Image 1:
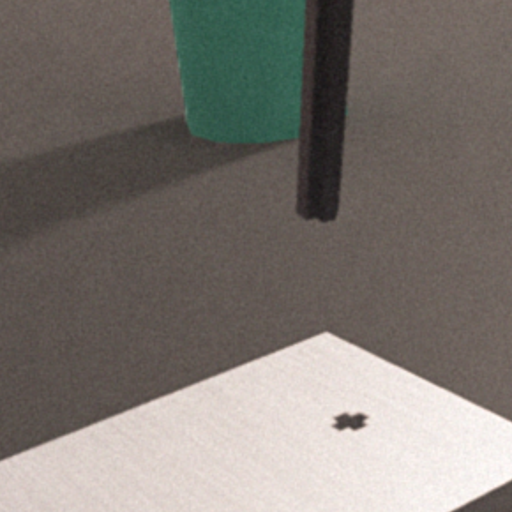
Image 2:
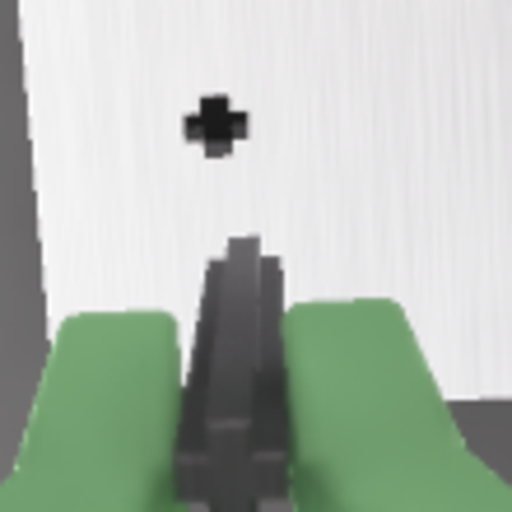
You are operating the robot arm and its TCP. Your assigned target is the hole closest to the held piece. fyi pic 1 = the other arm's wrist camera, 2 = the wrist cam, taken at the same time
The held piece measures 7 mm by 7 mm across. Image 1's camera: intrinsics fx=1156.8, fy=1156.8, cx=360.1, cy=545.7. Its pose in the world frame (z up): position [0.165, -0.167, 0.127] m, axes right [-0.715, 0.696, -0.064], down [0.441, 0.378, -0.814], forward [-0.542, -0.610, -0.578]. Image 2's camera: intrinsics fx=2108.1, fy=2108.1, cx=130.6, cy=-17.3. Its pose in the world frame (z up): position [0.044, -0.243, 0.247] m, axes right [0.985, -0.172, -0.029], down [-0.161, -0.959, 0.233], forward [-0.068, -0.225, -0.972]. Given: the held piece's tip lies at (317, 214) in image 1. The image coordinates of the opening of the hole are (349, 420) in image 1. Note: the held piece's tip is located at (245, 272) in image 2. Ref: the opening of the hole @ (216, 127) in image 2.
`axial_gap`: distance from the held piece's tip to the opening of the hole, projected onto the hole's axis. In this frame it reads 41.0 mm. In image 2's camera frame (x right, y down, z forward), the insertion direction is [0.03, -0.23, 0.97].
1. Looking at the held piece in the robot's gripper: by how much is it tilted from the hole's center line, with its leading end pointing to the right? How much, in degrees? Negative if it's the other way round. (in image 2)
+2
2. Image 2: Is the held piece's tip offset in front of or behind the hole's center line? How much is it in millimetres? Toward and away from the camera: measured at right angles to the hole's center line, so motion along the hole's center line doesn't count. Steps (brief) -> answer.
Image 2: leading end at (245, 272), hole at (216, 127)
Image 1: leading end at (317, 214), hole at (349, 420)
Let g be the gap along the axis, d the offset away from image 2's camera, and s the offset to the right in image 2
s ≈ 2.3 mm
In image 2 it looks 13.8 mm out along the axis: 0.3 g + 0.95 d - 0.02 s = 13.8
In image 1 it looks 35.9 mm out along the axis: 0.87 g + 0.4 d - 0.28 s = 35.9
Solving: g = 41.3 mm, d = 1.5 mm
Answer: Behind, 1.5 mm
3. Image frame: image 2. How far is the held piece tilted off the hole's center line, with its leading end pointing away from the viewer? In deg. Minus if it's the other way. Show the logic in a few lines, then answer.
If it were straight, the held piece would be seen about 21° from end-on
It's seen about 10° from end-on
Its tail end leans 21 - 10 = 11° toward the viewer, so its leading end points away from the viewer
Answer: +11
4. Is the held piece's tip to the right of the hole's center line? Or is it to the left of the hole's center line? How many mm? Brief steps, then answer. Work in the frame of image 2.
Leading end at (245, 272), hole at (216, 127)
Gap along the axis ≈ 41.0 mm
Pushed straight in, it lands at (237, 140)
Its miss has a component of 20.0 px to the right
Scale that way ≈ 8.78 px/mm
Offset = 20.0 / 8.78 = 2.3 mm
Answer: Right, 2.3 mm
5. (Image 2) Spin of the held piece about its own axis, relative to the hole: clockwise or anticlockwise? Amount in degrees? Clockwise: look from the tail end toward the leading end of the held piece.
Clockwise, 1°
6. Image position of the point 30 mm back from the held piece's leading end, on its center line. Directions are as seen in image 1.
(327, 36)
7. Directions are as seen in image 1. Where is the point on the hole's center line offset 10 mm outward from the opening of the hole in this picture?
(346, 374)
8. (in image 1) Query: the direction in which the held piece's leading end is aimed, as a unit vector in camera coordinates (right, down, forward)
[-0.08, 0.72, 0.69]
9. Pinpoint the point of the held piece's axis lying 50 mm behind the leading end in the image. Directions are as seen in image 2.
(237, 392)
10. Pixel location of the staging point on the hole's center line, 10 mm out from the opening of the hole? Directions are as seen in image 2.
(217, 154)
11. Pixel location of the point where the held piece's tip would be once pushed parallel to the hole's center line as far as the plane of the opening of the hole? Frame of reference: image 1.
(335, 421)
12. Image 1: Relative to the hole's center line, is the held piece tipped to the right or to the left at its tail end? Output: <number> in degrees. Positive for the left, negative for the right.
-8
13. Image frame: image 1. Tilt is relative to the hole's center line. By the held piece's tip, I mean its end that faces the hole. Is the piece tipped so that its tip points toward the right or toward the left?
Its tip points toward the left.
